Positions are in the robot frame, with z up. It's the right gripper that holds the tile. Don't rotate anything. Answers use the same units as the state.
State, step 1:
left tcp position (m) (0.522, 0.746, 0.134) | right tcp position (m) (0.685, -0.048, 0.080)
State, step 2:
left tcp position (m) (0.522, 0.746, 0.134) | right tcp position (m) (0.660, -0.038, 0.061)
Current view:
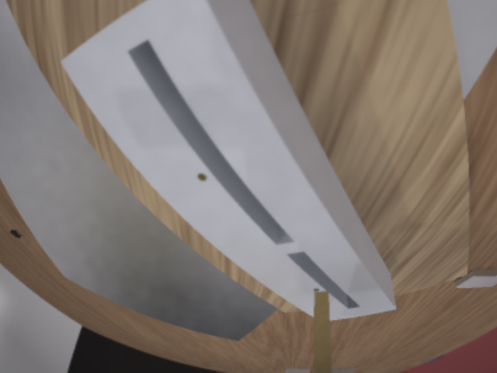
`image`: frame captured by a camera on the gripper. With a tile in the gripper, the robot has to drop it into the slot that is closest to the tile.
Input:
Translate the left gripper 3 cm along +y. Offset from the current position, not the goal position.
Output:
(0.000, 0.030, 0.000)
